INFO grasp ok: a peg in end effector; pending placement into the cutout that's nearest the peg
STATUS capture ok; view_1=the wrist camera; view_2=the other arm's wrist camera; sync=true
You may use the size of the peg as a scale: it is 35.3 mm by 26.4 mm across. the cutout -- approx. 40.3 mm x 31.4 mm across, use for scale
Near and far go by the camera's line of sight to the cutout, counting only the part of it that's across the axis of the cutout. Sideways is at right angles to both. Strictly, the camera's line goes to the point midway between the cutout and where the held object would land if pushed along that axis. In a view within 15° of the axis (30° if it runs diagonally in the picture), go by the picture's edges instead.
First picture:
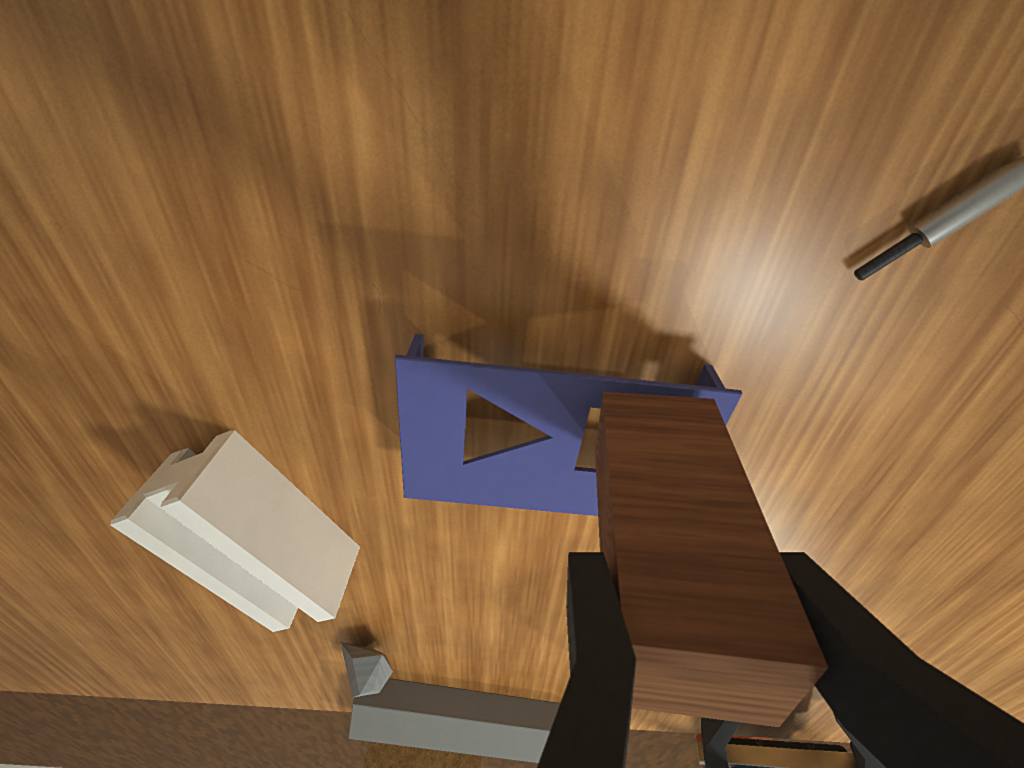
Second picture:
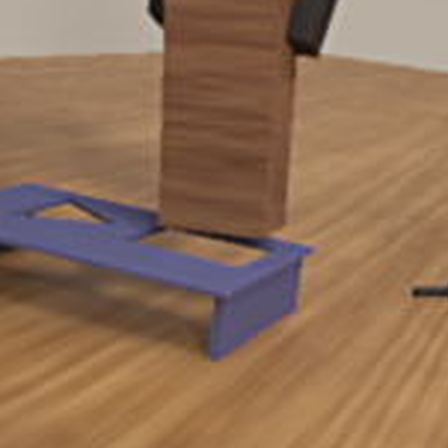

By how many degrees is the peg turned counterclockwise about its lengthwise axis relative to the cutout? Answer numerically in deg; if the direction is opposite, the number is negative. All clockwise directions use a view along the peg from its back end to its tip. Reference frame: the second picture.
6
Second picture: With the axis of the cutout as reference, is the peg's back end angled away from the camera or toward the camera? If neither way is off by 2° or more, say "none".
away
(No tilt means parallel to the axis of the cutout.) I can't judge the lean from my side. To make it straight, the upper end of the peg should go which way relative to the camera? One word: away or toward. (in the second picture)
toward
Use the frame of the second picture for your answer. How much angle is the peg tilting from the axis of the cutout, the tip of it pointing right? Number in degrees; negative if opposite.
4
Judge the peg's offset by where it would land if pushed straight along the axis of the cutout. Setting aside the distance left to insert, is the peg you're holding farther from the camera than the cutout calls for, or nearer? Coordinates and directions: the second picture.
Farther
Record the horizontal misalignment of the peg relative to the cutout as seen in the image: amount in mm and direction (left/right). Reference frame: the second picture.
6 mm right
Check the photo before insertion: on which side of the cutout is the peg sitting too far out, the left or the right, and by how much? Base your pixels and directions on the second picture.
The right, 6 mm
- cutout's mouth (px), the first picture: (636, 446)
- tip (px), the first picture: (651, 426)
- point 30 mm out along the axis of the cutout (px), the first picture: (654, 513)
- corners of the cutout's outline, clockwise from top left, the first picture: (590, 407), (705, 419), (677, 480), (574, 470)
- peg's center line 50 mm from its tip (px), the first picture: (678, 553)
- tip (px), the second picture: (223, 226)
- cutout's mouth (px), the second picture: (201, 244)
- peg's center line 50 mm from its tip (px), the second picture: (231, 67)
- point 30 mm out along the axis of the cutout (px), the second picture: (212, 149)
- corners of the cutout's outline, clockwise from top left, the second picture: (122, 239), (169, 223), (277, 248), (238, 267)
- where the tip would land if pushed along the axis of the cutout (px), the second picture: (221, 237)
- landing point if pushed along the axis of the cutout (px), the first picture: (648, 419)
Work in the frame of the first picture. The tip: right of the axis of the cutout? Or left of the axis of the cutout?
right
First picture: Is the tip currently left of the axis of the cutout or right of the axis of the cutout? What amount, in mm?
right, 7 mm
